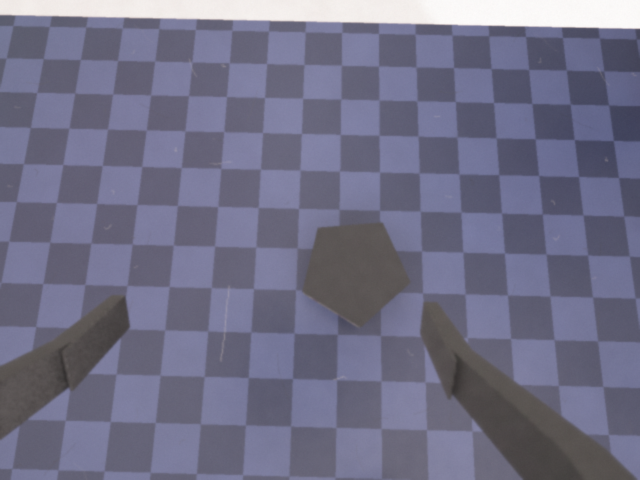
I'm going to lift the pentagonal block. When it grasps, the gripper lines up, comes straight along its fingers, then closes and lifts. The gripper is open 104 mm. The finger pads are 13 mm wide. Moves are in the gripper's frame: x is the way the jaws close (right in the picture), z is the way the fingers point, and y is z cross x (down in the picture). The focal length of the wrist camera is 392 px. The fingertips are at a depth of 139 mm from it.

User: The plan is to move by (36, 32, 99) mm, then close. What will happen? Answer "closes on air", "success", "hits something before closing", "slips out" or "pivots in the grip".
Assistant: success

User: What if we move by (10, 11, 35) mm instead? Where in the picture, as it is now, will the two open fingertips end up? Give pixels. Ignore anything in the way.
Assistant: (191, 296) and (423, 301)

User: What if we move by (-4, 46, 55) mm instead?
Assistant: (182, 338) and (380, 343)

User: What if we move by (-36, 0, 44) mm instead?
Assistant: (96, 263) and (320, 267)

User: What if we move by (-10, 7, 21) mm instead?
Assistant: (131, 301) and (384, 306)

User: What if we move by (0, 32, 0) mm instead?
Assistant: (139, 387) and (412, 393)

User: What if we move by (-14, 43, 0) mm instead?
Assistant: (106, 409) and (373, 415)

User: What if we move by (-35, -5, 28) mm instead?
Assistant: (75, 267) and (323, 272)
